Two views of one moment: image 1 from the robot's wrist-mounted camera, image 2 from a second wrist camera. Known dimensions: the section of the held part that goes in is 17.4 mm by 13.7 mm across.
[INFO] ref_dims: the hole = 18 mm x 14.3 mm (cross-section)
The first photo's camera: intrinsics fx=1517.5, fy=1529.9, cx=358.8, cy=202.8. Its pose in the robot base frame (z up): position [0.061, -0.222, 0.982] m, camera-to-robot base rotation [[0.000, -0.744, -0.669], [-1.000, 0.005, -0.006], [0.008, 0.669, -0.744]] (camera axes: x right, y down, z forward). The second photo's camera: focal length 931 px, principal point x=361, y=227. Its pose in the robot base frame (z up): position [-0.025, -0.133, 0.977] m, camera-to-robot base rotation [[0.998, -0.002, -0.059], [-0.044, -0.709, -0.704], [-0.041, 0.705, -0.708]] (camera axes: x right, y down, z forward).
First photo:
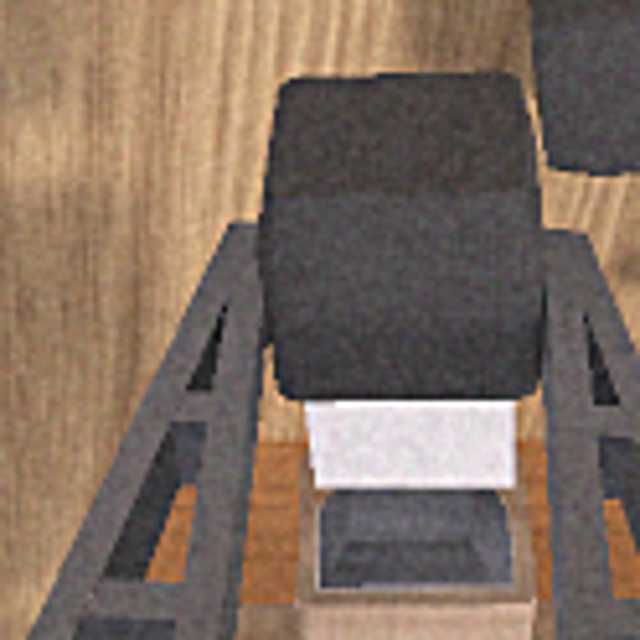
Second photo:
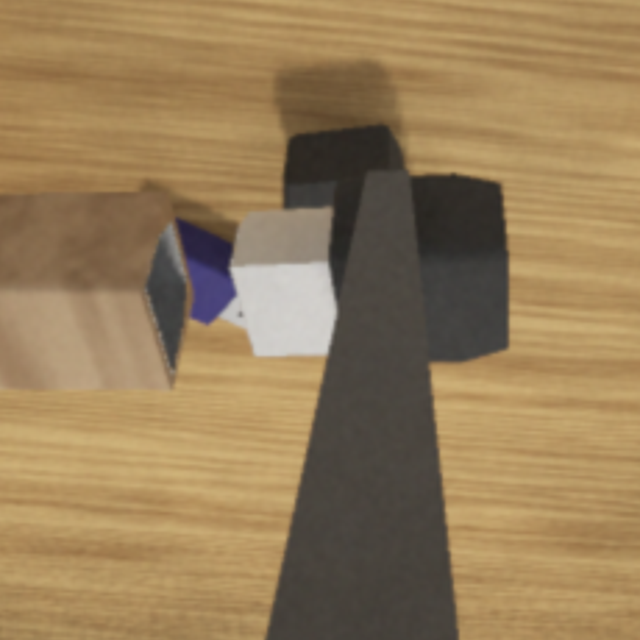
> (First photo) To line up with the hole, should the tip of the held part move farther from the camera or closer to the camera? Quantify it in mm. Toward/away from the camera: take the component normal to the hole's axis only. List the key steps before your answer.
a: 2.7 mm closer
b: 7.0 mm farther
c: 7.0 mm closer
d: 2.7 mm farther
The first photo: tip at x=414, y=427, hole at x=414, y=522
The second photo: tip at x=249, y=277, hole at x=169, y=292
Let g be the gap along the axis, d the offset away from the first photo's camera, and s the offset to the right in the first photo
s ≈ -0.3 mm
In the first photo it looks 8.4 mm out along the axis: 0.59 g + 0.81 d = 8.4
In the second photo it looks 10.7 mm out along the axis: 0.97 g + 0.18 d + 0.18 s = 10.7
Solving: g = 10.6 mm, d = 2.7 mm
Final answer: a
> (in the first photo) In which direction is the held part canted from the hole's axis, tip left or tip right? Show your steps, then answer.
Tip at x=414, y=427
30 mm back along its center line: x=399, y=180
If it were straight, that would be at x=424, y=179
The difference has a component of 24.2 px left
At about 12.71 px/mm, that's 24.2 / 12.71 = 1.9 mm
Its rear end leans asin(1.9 / 30) = 4° that way, so its tip points right
Final answer: right
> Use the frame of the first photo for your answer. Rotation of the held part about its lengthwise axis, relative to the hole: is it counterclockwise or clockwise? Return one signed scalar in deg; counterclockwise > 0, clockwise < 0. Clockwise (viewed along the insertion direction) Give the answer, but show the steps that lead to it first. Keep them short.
Across its tip, its midline runs from x=320, y=428 to x=509, y=426
Matched to the hole, that would run from x=320, y=432 to x=509, y=423
So it's rolled about 3° clockwise
Final answer: -3
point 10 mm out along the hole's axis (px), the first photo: x=416, y=455
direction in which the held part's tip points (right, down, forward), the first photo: [0.06, 0.74, 0.67]
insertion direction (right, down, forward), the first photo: [0.00, 0.74, 0.67]
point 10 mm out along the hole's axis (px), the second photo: x=242, y=292
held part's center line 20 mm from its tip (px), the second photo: x=393, y=271
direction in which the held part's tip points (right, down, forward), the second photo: [-0.99, 0.05, 0.11]
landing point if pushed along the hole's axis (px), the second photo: x=173, y=277
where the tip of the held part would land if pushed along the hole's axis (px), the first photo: x=412, y=499
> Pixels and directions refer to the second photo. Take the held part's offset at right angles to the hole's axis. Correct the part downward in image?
Yes
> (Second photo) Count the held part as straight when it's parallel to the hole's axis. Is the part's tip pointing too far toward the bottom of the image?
Yes
